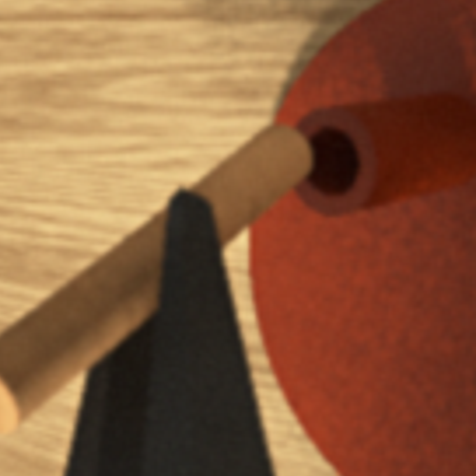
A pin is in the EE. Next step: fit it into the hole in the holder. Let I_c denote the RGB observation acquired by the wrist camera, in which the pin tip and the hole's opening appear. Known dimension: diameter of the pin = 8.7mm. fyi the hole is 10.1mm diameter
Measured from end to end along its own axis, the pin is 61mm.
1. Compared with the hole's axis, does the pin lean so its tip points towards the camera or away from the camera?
away
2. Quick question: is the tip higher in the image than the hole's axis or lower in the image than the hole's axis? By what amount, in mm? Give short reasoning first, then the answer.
Tip at [283, 152], hole at [329, 161]
Gap along the axis ≈ 9.5 mm
Pushed straight in, it lands at [324, 146]
Its miss has a component of 16.5 px up in the image
Scale that way ≈ 6.97 px/mm
Offset = 16.5 / 6.97 = 2.4 mm
Answer: higher, 2.4 mm
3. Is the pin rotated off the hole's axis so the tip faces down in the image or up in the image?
up
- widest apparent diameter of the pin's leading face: 64 px
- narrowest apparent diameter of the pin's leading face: 48 px
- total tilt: 20 degrees
